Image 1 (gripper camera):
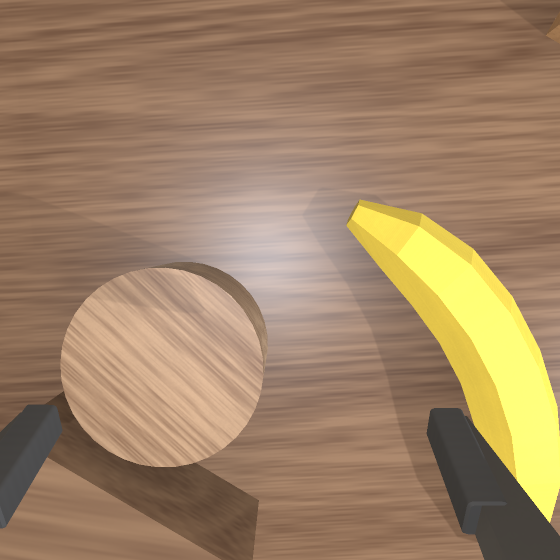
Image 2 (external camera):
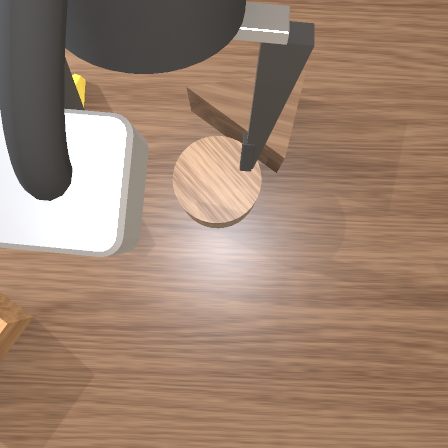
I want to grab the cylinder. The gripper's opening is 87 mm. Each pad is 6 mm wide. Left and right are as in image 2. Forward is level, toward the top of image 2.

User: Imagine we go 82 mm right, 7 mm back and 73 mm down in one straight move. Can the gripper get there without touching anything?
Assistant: No.
